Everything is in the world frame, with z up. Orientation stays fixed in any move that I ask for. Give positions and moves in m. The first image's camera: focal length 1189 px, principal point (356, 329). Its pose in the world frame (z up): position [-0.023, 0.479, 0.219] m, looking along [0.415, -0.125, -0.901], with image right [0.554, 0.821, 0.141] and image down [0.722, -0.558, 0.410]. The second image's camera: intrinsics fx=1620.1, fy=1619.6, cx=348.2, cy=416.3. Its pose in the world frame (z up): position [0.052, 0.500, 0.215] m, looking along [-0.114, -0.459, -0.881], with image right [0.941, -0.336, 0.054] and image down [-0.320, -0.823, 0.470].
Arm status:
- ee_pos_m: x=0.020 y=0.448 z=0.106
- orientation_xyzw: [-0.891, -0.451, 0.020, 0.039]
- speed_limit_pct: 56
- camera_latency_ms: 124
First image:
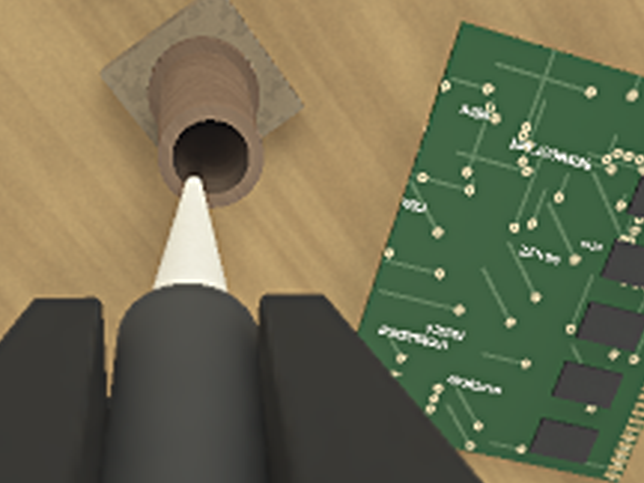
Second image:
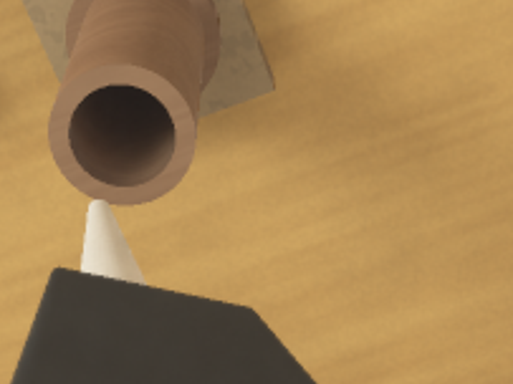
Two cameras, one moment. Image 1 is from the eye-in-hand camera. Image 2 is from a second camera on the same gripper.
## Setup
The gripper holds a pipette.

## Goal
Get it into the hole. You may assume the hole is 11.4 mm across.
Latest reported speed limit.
56%
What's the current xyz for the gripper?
x=0.020 y=0.448 z=0.106
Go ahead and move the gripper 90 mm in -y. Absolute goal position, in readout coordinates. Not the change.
x=0.020 y=0.358 z=0.106
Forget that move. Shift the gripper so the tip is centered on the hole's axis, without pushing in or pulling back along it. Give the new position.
x=0.022 y=0.450 z=0.106
